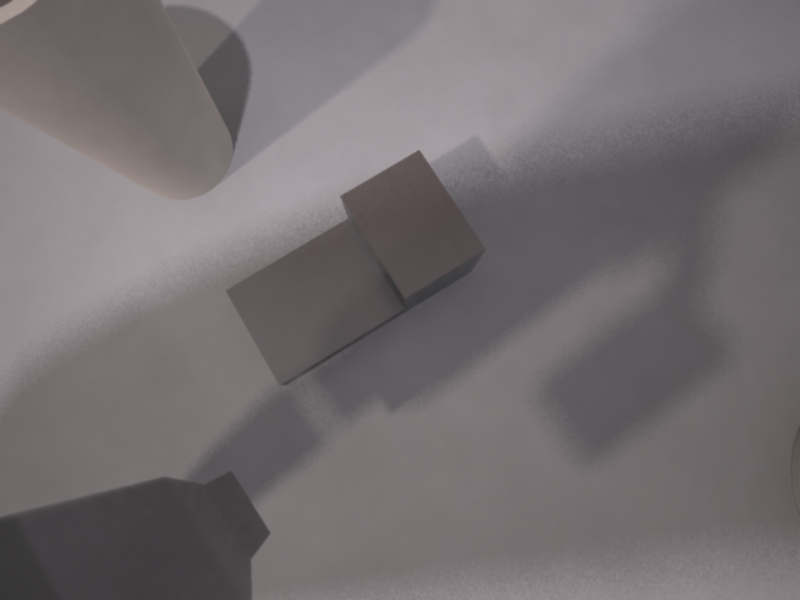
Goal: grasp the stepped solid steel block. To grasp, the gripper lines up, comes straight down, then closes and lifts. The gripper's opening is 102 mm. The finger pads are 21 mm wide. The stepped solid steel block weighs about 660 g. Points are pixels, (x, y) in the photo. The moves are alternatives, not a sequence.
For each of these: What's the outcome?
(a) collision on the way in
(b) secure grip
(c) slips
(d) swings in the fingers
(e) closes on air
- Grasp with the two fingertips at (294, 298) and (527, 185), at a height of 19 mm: b
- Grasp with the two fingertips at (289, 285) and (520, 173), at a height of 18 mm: b
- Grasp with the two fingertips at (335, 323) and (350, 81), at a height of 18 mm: c
